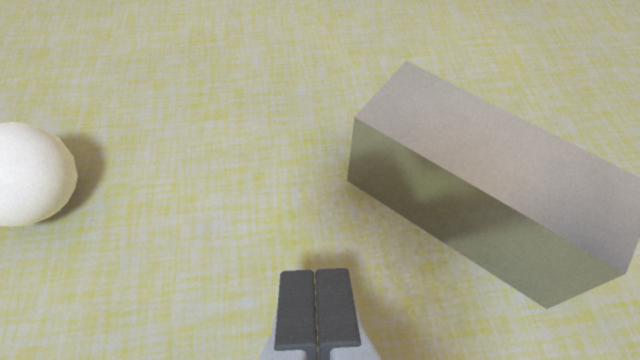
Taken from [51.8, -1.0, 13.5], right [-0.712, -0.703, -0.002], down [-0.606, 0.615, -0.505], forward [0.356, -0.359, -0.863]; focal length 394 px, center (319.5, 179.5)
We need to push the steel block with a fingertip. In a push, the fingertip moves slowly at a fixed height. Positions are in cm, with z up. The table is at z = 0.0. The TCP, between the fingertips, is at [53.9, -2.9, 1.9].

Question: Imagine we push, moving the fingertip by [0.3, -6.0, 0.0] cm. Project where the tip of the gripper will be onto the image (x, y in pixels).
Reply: [431, 167]

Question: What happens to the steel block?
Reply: It slides, and turns clockwise by about 25° (seen from above).
